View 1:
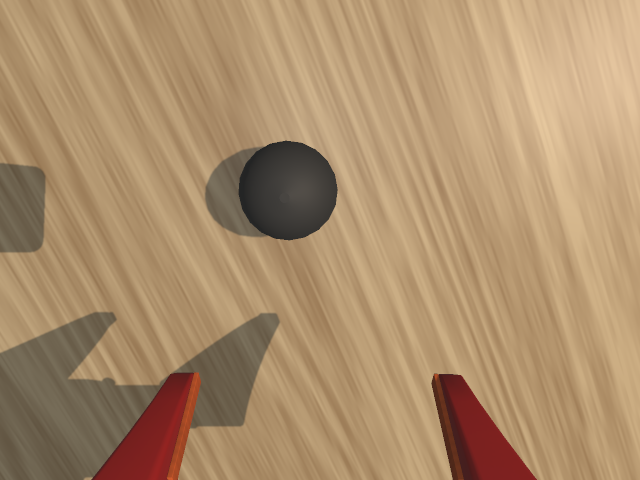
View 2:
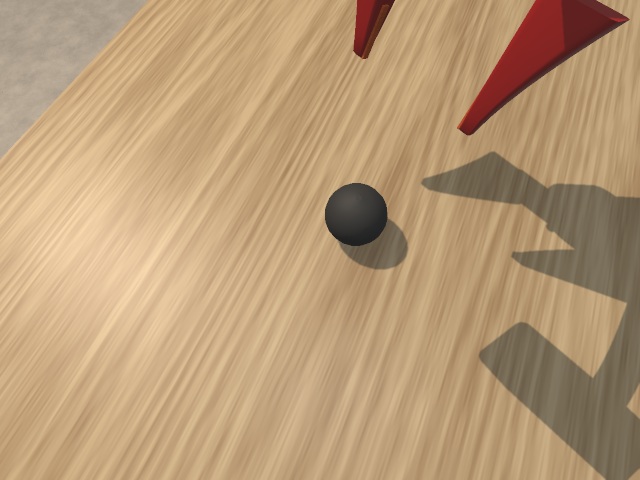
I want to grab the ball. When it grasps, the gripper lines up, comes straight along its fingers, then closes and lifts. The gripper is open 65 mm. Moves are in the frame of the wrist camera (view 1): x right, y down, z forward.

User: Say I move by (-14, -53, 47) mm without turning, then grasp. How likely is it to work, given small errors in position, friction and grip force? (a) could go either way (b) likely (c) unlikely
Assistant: a

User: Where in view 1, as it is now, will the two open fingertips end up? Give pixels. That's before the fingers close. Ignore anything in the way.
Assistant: (195, 200) and (364, 201)

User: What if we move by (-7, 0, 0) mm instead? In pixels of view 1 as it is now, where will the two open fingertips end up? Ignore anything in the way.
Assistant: (175, 376) and (407, 378)

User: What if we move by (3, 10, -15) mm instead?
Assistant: (195, 436) and (458, 438)

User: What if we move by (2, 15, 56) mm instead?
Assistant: (242, 370) and (402, 371)

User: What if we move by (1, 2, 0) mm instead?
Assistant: (205, 383) and (437, 384)

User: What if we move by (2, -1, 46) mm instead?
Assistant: (238, 337) and (408, 338)

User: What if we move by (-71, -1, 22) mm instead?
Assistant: (2, 354) and (199, 355)
